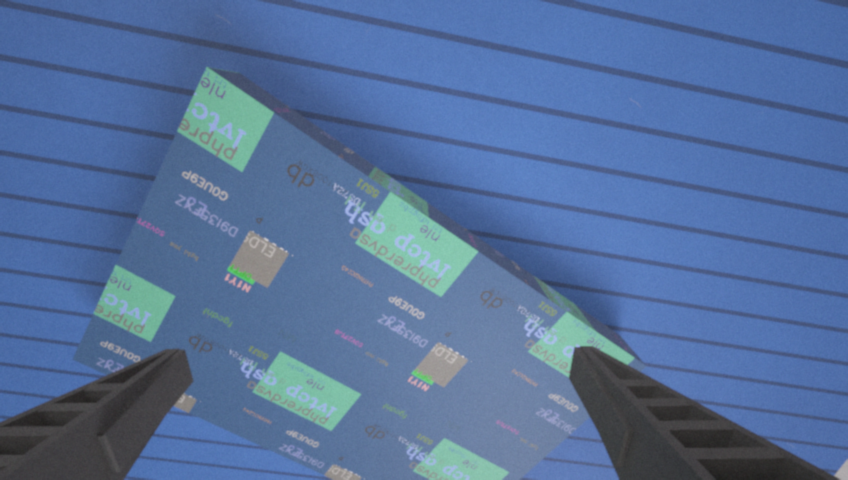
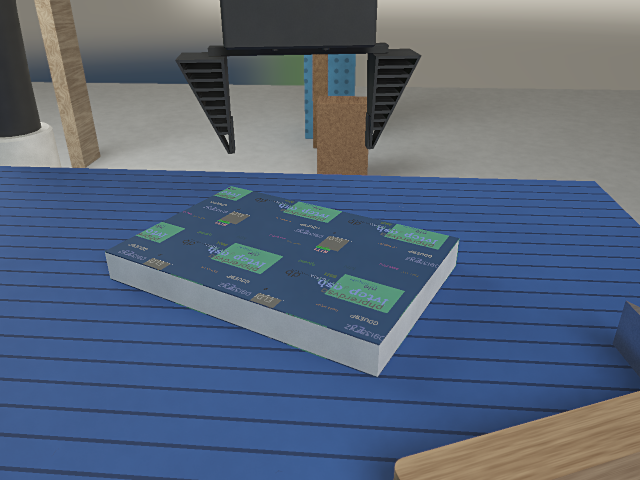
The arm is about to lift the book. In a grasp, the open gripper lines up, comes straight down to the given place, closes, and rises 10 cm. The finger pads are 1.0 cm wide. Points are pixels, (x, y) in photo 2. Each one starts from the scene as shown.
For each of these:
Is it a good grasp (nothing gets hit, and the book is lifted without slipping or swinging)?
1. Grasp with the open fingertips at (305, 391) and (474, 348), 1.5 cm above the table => No
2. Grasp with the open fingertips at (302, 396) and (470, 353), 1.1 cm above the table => No
